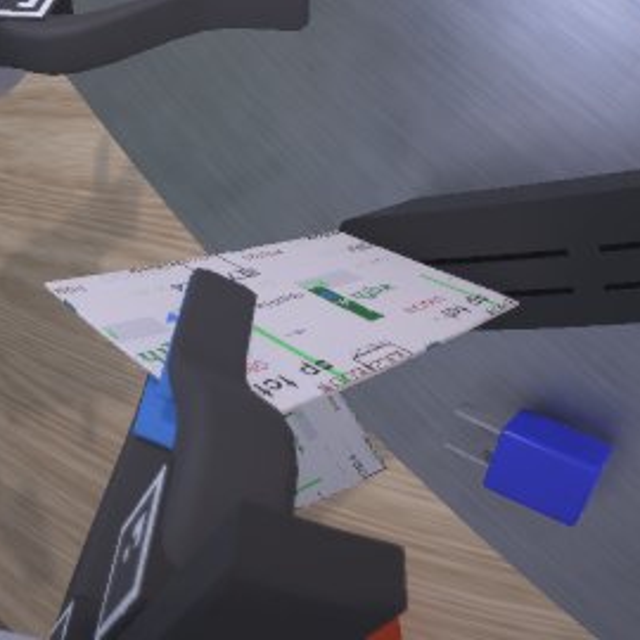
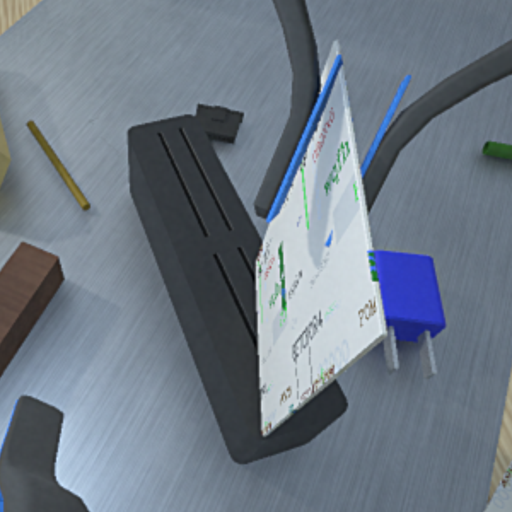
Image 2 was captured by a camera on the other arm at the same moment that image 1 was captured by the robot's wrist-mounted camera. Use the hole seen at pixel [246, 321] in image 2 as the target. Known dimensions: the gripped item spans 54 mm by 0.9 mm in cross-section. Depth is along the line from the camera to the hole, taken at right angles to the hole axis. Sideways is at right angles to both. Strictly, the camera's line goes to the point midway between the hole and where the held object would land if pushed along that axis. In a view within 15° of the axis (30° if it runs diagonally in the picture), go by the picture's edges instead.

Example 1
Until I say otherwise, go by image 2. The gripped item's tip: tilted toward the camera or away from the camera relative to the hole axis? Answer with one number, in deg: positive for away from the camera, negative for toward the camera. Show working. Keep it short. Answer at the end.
Tip at [259, 343]
50 mm back along its center line: [299, 269]
If it were straight, that would be at [303, 252]
The difference has a component of 17.4 px toward the camera
At about 3.76 px/mm, that's 17.4 / 3.76 = 4.6 mm
Its tail end leans asin(4.6 / 50) = 5° that way, so its tip points away from the camera
=> +5
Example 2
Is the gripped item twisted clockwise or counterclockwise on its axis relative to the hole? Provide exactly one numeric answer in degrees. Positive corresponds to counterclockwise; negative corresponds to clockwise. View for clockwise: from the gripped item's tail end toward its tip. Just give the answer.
-21
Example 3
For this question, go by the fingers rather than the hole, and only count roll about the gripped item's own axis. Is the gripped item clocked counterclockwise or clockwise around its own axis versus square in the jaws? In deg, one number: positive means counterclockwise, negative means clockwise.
+25
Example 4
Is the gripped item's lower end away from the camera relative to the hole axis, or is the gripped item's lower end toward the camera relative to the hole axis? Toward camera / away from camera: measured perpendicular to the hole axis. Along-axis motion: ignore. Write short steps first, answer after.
Image 2: tip at [259, 343], hole at [246, 321]
Image 1: tip at [423, 265], hole at [460, 261]
Let g be the gap along the axis, d the offset away from image 2's camera, and s the offset to the right in image 2
s ≈ 6.2 mm
In image 2 it looks -4.5 mm out along the axis: 0.47 g + 0.88 d - 0.04 s = -4.5
In image 1 it looks 8.6 mm out along the axis: 0.5 g - 0.36 d + 0.79 s = 8.6
Solving: g = 2.8 mm, d = -6.3 mm
=> Toward
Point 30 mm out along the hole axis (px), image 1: [396, 294]
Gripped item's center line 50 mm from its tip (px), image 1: [278, 309]
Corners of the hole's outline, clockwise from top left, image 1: [370, 263], [562, 250], [563, 256], [371, 268]
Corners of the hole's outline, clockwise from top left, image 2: [214, 255], [218, 254], [285, 399], [280, 401]
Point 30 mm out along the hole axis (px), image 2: [265, 272]
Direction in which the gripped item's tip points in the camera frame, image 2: [0.05, 0.46, 0.89]
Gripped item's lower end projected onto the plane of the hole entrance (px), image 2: [258, 346]
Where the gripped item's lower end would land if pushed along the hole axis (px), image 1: [428, 263]
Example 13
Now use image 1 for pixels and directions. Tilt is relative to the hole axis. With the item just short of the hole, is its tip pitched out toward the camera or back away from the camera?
Out toward the camera
